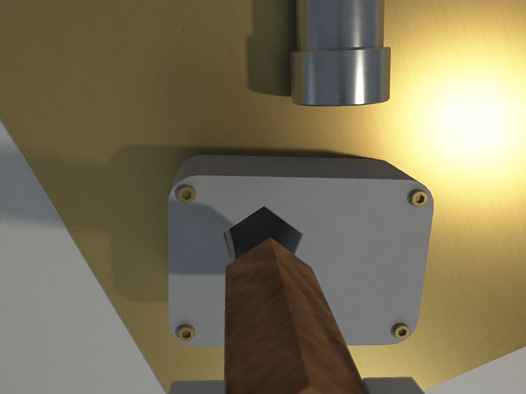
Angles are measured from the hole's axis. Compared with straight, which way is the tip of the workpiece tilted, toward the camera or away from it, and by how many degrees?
Away from the camera, 3°
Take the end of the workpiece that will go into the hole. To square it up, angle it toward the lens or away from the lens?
Toward the lens
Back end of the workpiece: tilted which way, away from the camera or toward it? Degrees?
Toward the camera, 3°
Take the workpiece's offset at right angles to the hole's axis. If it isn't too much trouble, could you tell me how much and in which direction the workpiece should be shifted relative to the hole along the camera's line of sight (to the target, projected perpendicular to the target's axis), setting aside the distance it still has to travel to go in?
0.7 mm toward the camera
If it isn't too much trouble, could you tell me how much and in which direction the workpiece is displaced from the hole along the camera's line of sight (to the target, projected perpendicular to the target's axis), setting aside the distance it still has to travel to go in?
0.7 mm away from the camera
